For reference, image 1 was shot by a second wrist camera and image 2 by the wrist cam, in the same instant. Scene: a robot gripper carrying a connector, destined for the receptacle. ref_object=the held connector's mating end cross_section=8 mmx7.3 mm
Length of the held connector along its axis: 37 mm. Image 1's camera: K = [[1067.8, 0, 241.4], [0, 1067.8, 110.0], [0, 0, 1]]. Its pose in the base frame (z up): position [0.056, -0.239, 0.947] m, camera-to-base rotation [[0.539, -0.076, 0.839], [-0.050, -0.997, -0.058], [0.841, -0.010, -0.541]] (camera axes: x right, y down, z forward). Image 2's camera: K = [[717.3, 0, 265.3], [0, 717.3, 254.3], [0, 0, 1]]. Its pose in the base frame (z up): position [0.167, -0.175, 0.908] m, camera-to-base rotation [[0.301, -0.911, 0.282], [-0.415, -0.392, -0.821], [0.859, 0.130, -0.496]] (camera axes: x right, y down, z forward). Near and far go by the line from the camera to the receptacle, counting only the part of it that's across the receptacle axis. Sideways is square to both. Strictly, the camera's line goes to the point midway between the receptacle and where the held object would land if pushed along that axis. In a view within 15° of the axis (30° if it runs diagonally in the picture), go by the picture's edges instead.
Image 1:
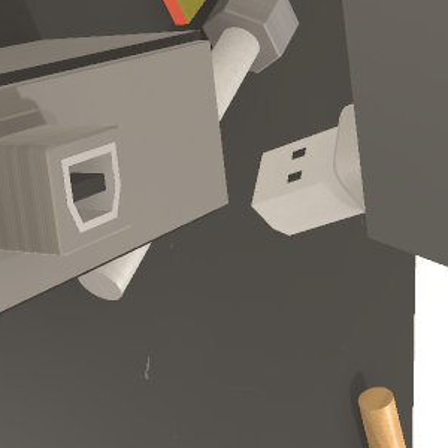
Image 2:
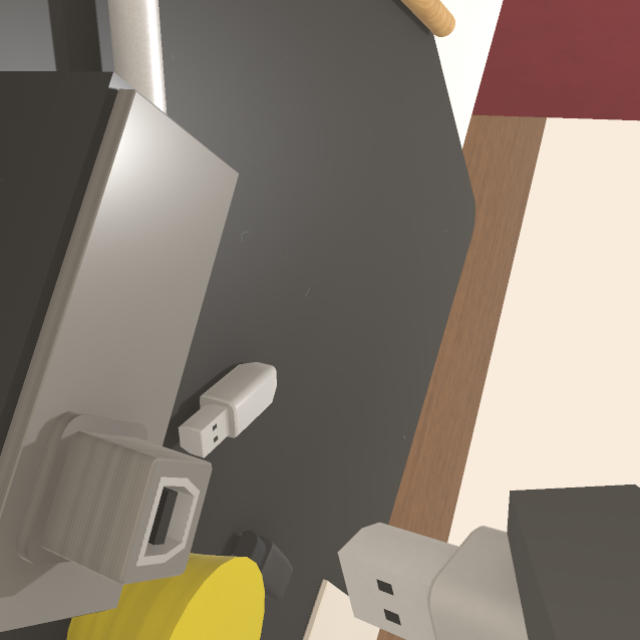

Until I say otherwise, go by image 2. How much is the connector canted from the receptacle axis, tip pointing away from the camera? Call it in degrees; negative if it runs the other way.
18
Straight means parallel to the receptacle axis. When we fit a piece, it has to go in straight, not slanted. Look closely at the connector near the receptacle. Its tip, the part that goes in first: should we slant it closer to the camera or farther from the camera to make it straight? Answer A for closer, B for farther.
A
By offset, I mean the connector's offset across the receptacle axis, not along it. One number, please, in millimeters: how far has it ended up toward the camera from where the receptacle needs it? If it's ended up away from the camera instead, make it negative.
-0.7 mm
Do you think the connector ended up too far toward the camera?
No
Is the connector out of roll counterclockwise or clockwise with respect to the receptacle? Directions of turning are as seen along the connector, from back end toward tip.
Counterclockwise
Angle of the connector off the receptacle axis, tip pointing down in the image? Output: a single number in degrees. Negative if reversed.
0
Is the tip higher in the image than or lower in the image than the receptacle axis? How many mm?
3.1 mm higher
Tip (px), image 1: (273, 198)
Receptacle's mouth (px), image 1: (93, 188)
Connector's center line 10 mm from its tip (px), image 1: (346, 174)
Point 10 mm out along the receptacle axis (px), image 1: (157, 190)
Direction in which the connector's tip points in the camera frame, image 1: [-0.80, 0.31, 0.51]
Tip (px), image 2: (364, 563)
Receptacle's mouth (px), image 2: (171, 520)
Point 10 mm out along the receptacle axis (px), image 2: (239, 547)
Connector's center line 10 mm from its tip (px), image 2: (445, 592)
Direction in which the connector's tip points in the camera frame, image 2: [-0.70, 0.02, 0.71]
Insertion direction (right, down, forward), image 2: [-0.86, -0.13, 0.50]
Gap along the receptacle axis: 24.5 mm
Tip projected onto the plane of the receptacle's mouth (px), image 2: (183, 496)
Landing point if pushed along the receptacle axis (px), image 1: (109, 192)
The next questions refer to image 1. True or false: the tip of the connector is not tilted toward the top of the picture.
True
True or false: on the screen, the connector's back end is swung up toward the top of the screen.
True
